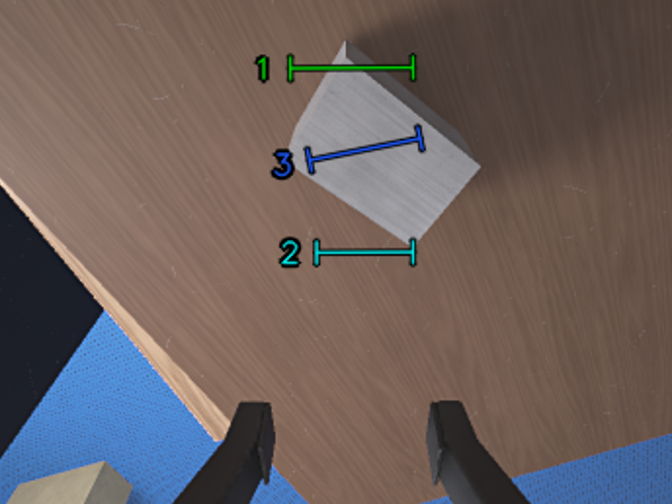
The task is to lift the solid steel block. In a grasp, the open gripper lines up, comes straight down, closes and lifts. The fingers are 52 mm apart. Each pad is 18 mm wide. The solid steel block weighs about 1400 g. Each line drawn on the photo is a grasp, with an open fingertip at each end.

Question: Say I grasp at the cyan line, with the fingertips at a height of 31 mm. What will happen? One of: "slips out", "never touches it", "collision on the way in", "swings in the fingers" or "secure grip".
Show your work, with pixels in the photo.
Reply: Open fingertips: (316, 252) and (412, 252)
Way in: clear.
Between the pads: nothing. They close 6 mm to the side of it.
Answer: never touches it
